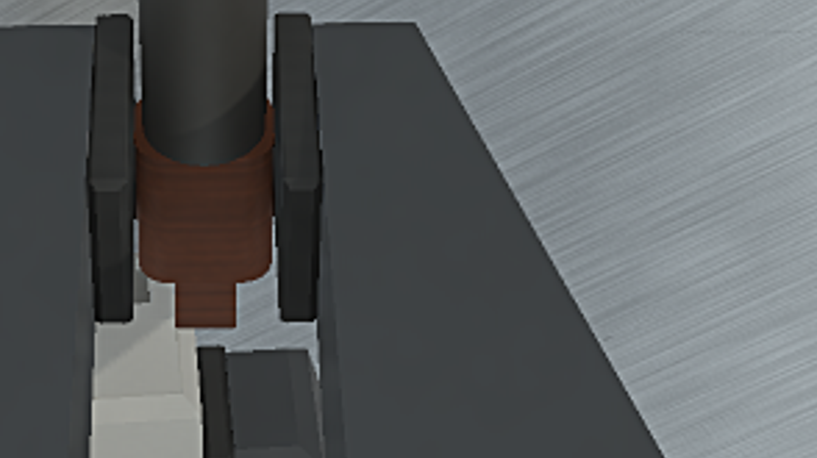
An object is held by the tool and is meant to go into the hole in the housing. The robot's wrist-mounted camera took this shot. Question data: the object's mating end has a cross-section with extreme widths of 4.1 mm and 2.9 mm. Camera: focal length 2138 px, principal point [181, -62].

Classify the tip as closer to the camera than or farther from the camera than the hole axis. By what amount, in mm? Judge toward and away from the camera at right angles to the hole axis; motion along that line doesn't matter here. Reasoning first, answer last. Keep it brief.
Tip at [205, 313], hole at [118, 287]
Gap along the axis ≈ 2.9 mm
Pushed straight in, it lands at [206, 342]
Its miss has a component of 59.8 px closer to the camera
Scale that way ≈ 10.38 px/mm
Offset = 59.8 / 10.38 = 5.8 mm
Answer: Closer, 5.8 mm

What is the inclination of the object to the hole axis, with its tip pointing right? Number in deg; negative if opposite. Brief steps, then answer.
Tip at [205, 313]
20 mm back along its center line: [203, 93]
If it were straight, that would be at [198, 87]
The difference has a component of 4.9 px right
At about 15.97 px/mm, that's 4.9 / 15.97 = 0.3 mm
Its back end leans asin(0.3 / 20) = 1° that way, so its tip points left
Answer: -1

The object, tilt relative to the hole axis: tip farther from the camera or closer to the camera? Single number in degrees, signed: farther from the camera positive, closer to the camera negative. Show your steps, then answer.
Tip at [205, 313]
20 mm back along its center line: [203, 93]
If it were straight, that would be at [198, 87]
The difference has a component of 5.6 px closer to the camera
At about 10.28 px/mm, that's 5.6 / 10.28 = 0.5 mm
Its back end leans asin(0.5 / 20) = 1° that way, so its tip points farther from the camera
Answer: 1
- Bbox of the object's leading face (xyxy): [175, 297, 236, 329]
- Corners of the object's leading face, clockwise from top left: [175, 297], [235, 297], [236, 329], [175, 329]
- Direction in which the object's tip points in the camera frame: [0.01, 0.79, 0.61]
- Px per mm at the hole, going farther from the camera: 10.1
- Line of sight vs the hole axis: 45°
